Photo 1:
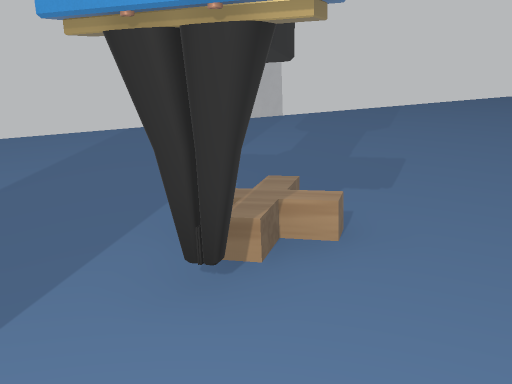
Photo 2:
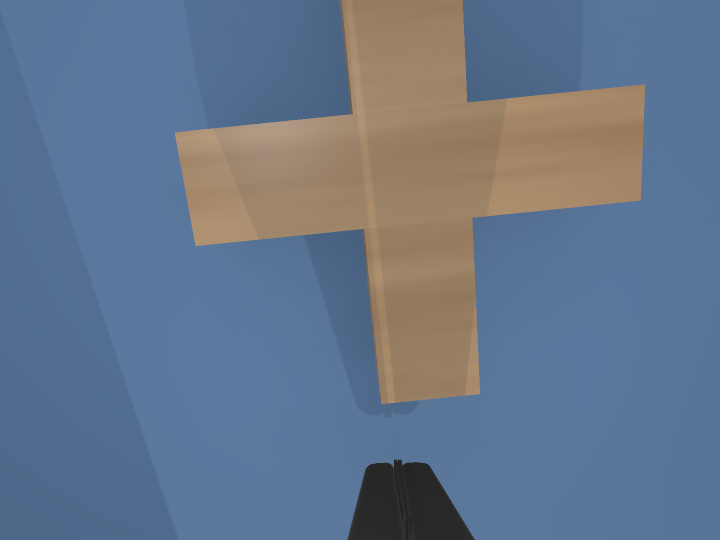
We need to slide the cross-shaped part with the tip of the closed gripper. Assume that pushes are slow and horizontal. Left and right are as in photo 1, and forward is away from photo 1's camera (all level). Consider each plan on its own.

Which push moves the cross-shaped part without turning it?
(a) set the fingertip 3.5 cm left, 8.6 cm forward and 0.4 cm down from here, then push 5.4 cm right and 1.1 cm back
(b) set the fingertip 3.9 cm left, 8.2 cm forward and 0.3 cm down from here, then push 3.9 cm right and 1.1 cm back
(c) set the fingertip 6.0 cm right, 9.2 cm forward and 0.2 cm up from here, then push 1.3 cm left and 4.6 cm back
(b)

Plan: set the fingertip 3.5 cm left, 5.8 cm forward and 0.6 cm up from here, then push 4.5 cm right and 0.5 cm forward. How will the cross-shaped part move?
It slides, and turns clockwise by about 10° (seen from above).

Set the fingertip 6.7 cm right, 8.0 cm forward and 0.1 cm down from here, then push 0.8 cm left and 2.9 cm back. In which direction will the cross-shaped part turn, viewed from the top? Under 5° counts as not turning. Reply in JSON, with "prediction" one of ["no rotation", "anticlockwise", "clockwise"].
{"prediction": "clockwise"}

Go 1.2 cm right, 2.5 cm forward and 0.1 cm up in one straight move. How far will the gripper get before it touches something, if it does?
About 2.1 cm

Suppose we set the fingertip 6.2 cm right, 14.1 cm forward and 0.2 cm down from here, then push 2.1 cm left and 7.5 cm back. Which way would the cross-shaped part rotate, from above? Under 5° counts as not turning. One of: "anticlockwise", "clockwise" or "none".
clockwise

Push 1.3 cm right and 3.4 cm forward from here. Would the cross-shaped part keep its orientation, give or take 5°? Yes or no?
Yes
